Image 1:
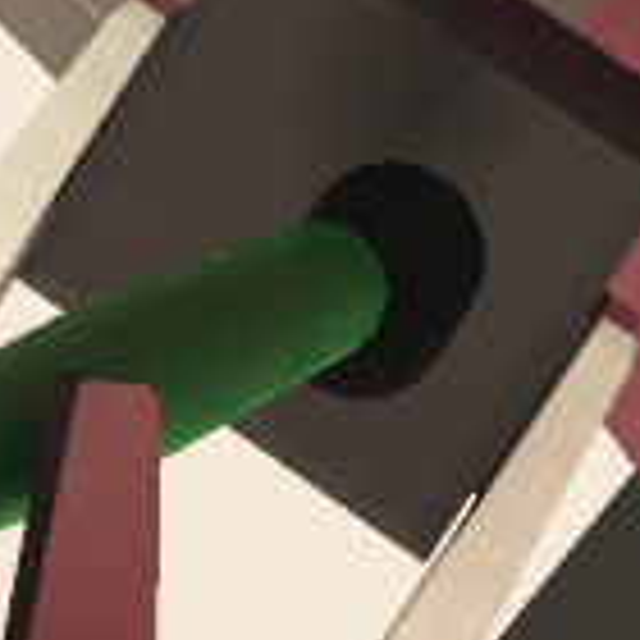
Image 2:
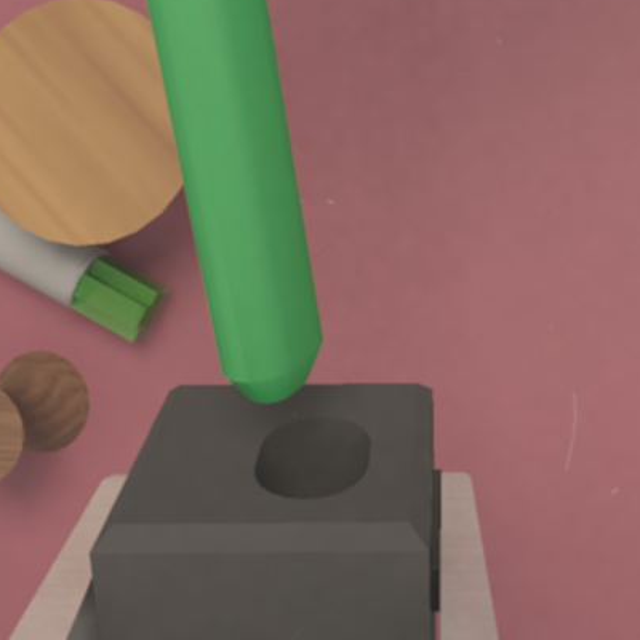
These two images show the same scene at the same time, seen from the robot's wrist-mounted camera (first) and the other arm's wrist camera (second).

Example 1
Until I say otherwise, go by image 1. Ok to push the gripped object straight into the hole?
No. Swing the gripped object's tail end 5 degrees right and 3 degrees down in the image, pivoting on its leading end. Twist it 29 degrees counterclockwise, as seen from its tail end. Shift the gripped object 4 mm right. Then push it straight in.
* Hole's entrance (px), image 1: x=376, y=280
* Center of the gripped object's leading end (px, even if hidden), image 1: x=305, y=298
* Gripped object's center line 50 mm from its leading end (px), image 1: x=91, y=396
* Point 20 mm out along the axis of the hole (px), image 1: x=342, y=327
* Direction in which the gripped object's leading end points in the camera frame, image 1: [0.18, 0.13, 0.98]
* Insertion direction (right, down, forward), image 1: [0.09, 0.08, 0.99]
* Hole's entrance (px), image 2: x=313, y=455
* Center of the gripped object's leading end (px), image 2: x=279, y=385
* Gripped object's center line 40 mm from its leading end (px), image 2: x=214, y=35
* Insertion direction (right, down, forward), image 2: [0.01, 0.95, 0.31]
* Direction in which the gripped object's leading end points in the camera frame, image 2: [0.11, 0.94, 0.32]
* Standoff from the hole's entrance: 10 mm
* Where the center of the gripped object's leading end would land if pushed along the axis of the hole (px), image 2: x=284, y=464
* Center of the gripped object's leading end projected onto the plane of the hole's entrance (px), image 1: x=324, y=275
